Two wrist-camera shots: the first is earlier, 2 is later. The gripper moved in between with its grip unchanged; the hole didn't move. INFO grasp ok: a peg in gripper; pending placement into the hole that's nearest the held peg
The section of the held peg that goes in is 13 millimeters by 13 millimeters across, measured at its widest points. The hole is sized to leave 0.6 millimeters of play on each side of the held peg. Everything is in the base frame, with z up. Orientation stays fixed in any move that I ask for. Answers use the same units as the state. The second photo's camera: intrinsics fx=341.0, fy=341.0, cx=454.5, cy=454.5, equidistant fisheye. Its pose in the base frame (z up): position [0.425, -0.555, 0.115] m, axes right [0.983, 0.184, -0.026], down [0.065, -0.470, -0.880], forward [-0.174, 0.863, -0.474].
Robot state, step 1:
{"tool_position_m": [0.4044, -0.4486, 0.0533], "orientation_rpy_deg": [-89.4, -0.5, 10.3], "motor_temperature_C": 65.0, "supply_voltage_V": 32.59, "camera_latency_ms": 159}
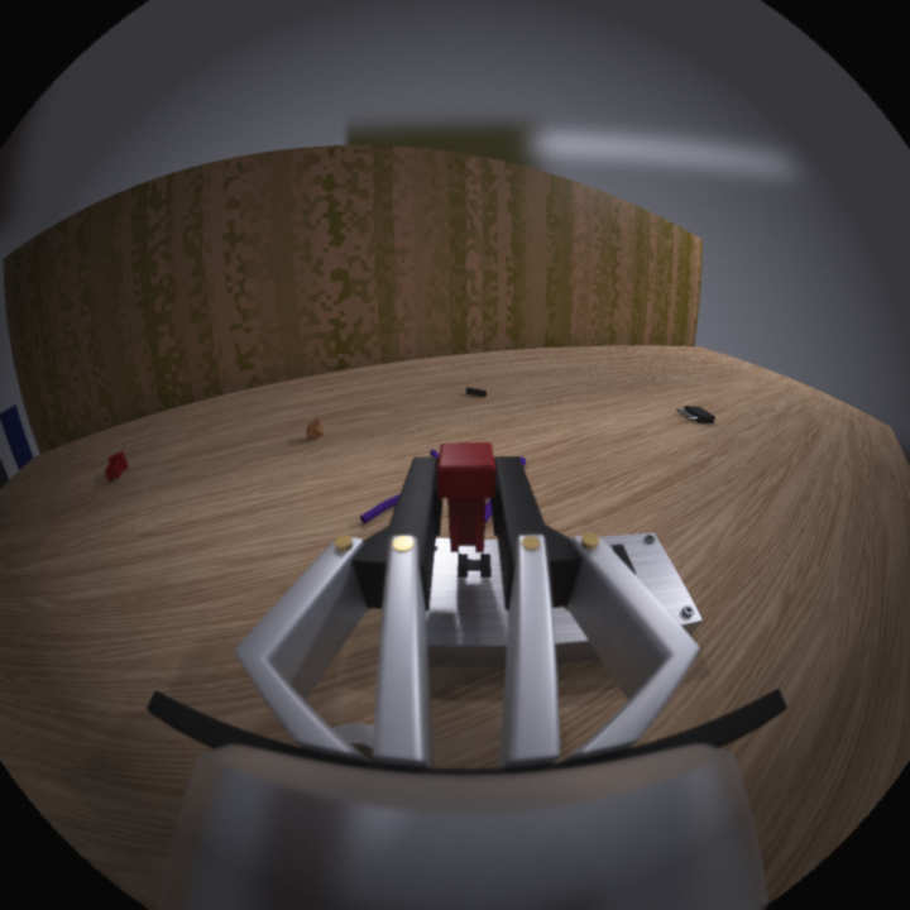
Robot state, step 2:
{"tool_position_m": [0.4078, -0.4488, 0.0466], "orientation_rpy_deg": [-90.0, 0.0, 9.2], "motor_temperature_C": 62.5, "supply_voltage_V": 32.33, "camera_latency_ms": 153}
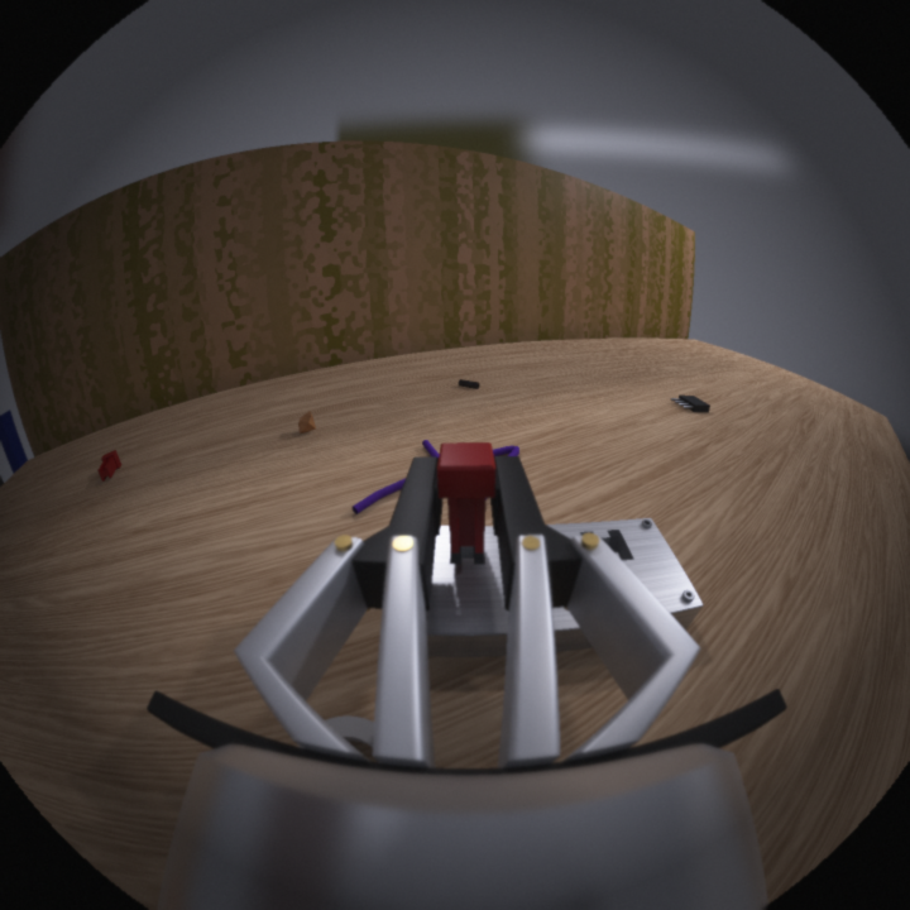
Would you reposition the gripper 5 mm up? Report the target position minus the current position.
[0.0000, 0.0000, 0.0050]
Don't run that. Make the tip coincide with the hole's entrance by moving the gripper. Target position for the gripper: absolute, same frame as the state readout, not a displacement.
[0.4079, -0.4489, 0.0410]
